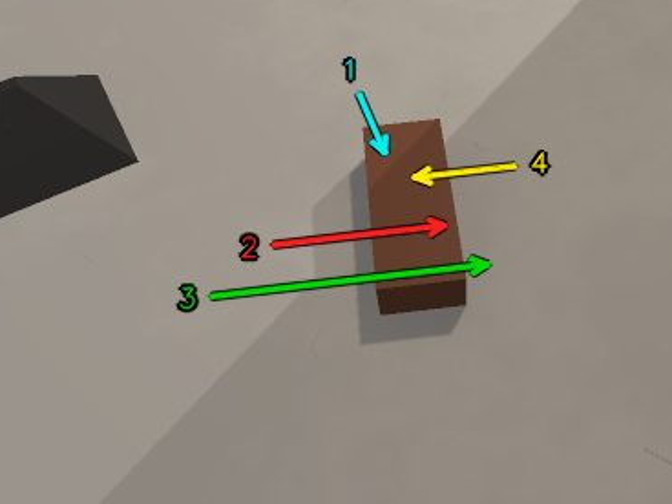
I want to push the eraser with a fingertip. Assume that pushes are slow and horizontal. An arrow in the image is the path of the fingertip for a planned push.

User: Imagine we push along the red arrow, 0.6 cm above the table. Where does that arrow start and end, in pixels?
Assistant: From (273, 244) to (444, 225)

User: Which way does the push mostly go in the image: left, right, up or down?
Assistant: right

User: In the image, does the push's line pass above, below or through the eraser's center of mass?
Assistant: Below it

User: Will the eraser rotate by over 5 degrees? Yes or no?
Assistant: Yes
